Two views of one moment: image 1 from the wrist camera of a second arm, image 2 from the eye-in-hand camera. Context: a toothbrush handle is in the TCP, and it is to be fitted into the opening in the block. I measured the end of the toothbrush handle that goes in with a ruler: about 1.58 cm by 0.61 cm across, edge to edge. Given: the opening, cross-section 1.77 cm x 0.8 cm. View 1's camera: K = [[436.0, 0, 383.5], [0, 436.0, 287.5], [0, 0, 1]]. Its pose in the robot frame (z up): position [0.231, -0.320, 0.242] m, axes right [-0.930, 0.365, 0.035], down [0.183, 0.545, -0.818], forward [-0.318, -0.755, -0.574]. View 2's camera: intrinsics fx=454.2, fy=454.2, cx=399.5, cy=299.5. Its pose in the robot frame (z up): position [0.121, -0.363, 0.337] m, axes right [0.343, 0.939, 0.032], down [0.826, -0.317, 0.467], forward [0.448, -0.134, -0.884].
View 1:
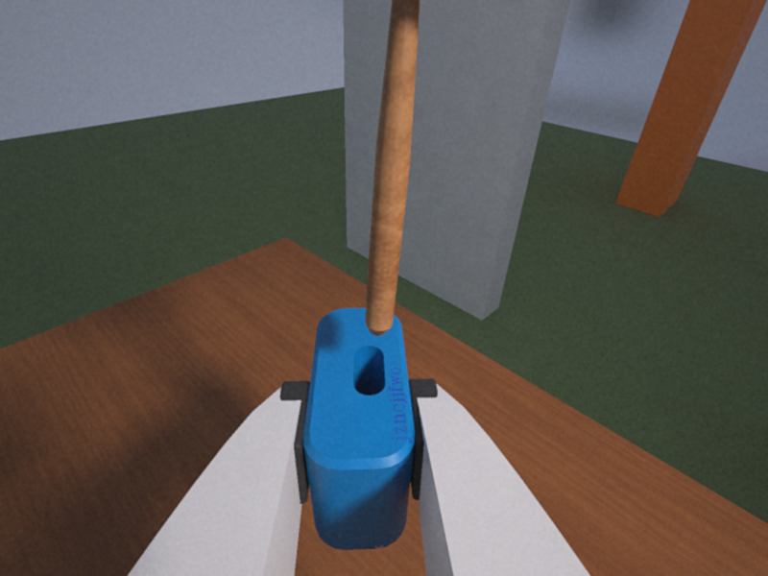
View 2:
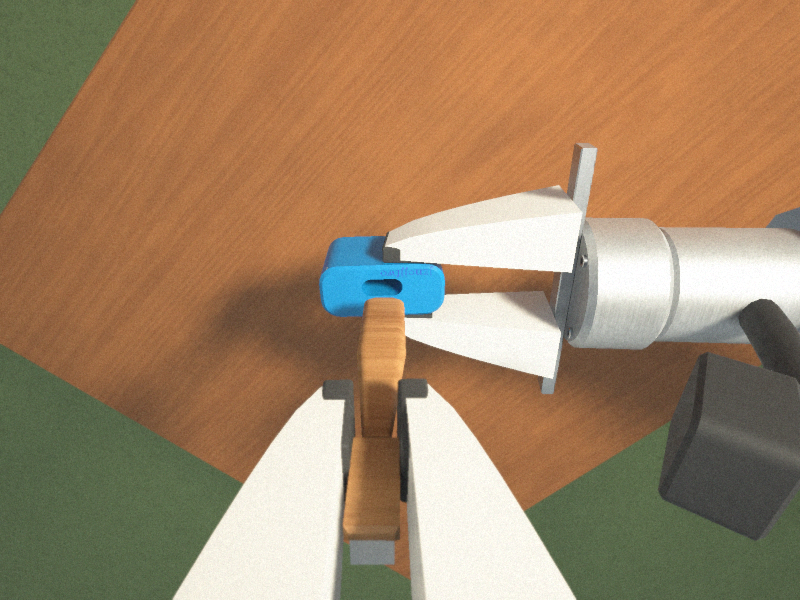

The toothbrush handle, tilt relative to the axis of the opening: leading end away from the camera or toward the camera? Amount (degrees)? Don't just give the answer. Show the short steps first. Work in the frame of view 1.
If it were straight, the toothbrush handle would be seen about 50° from end-on
It's seen about 52° from end-on
Its rear end leans 52 - 50 = 2° away from the camera, so its leading end points toward the camera
Final answer: toward, 2°
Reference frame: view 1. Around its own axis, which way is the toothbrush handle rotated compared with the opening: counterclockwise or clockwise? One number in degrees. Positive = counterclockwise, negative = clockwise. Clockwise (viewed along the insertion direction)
-2
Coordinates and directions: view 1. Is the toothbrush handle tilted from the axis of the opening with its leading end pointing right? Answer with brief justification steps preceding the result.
Leading end at (377, 322)
50 mm back along its center line: (397, 93)
If it were straight, that would be at (381, 94)
The difference has a component of 15.8 px right
At about 5.87 px/mm, that's 15.8 / 5.87 = 2.7 mm
Its rear end leans asin(2.7 / 50) = 3° that way, so its leading end points left
Final answer: no
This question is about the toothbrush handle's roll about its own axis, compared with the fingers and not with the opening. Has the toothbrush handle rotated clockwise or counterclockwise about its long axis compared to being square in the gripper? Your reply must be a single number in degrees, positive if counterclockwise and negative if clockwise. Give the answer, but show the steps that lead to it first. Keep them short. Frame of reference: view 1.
Across its leading end, its midline runs from (369, 322) to (385, 323)
Square in the fingers, that would run from (369, 322) to (385, 323)
So it's rolled about 0°
Final answer: 0
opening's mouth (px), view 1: (369, 369)
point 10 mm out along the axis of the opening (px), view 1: (369, 339)
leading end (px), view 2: (384, 301)
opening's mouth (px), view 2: (382, 287)
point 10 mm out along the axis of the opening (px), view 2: (382, 298)
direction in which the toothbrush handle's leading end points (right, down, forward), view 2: [-0.01, -0.43, 0.90]
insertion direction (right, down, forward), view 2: [-0.03, -0.48, 0.88]
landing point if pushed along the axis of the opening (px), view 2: (384, 283)
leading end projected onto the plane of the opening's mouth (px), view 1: (376, 371)
